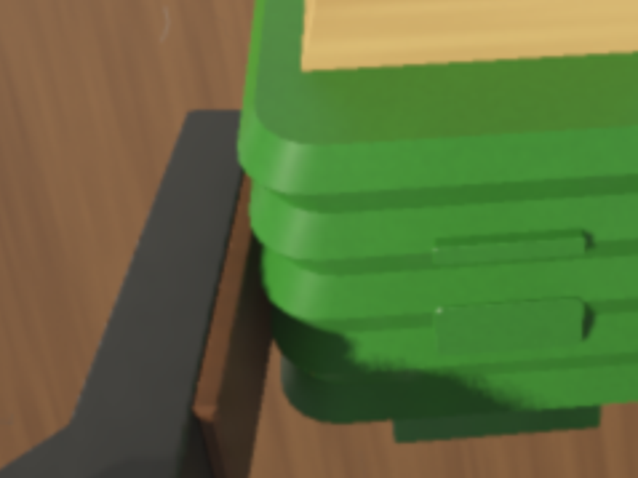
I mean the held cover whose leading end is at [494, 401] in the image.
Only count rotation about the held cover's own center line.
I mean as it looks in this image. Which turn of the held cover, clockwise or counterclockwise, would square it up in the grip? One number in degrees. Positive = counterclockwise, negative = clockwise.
-4
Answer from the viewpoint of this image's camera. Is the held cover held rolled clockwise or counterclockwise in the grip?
counterclockwise
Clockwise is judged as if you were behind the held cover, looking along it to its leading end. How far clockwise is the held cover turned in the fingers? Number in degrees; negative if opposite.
-4
